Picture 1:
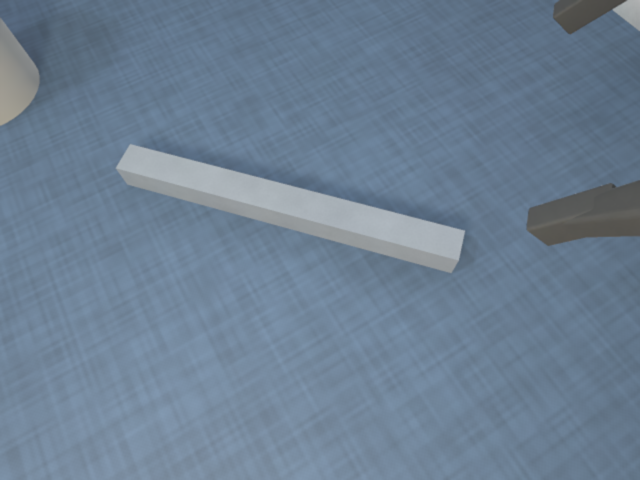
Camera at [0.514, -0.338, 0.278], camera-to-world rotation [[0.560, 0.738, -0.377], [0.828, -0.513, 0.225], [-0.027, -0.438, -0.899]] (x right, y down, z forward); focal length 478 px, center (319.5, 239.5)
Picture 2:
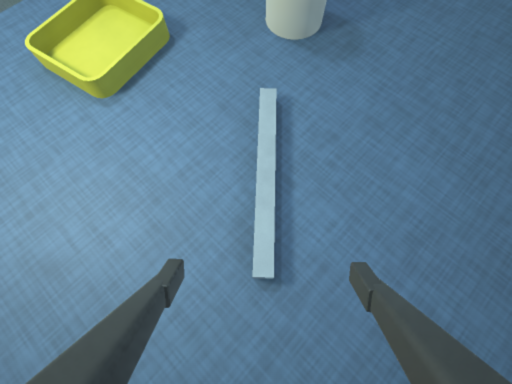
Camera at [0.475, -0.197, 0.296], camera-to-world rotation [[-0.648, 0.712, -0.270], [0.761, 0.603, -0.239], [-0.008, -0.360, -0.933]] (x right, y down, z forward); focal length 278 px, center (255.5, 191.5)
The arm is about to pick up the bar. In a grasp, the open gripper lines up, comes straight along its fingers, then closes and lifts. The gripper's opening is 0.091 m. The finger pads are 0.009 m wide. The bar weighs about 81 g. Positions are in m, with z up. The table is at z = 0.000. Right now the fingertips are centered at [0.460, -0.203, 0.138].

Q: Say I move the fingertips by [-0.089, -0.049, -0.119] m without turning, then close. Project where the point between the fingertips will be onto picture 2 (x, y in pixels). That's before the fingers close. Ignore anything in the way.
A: [280, 185]

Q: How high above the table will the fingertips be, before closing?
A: 0.018 m

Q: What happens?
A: It's held firmly, and lifts cleanly.

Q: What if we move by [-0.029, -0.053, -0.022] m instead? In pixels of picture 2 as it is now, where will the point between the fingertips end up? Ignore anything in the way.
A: [234, 190]

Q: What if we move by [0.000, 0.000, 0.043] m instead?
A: [269, 259]

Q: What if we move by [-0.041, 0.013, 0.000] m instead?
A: [328, 230]

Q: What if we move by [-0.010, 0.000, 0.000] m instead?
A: [277, 256]
